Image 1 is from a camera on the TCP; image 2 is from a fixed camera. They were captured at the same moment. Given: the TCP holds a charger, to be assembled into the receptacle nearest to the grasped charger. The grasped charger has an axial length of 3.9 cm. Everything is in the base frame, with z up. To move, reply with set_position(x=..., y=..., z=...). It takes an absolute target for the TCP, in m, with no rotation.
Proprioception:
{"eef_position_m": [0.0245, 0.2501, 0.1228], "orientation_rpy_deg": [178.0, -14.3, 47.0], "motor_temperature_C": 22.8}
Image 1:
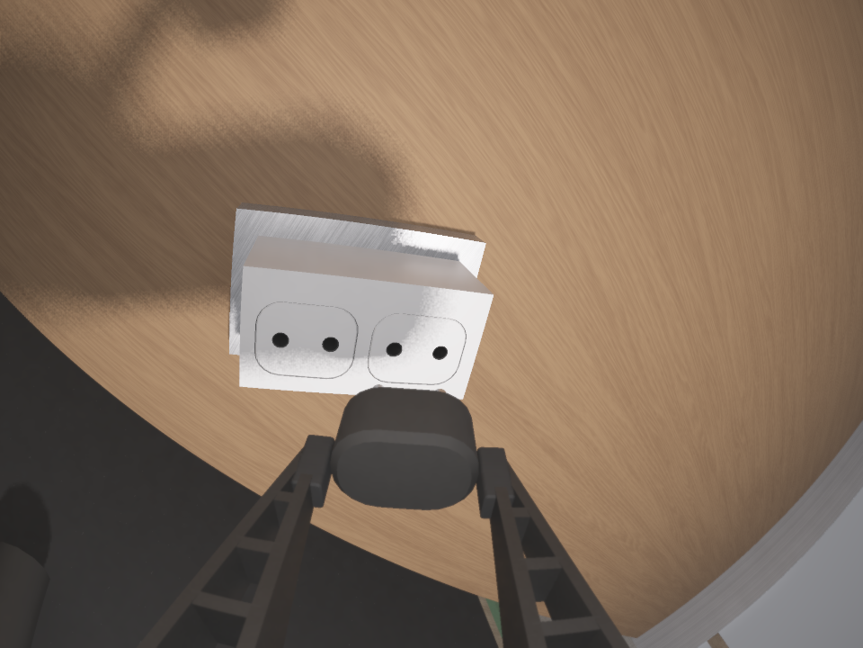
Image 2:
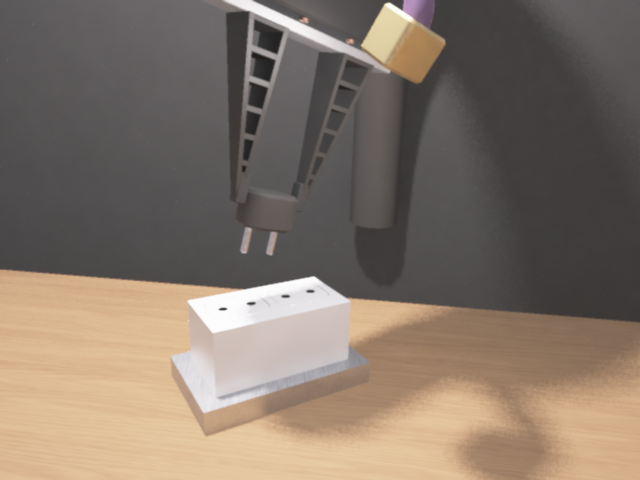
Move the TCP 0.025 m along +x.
set_position(x=0.0495, y=0.2501, z=0.1228)
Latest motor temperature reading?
22.8 C
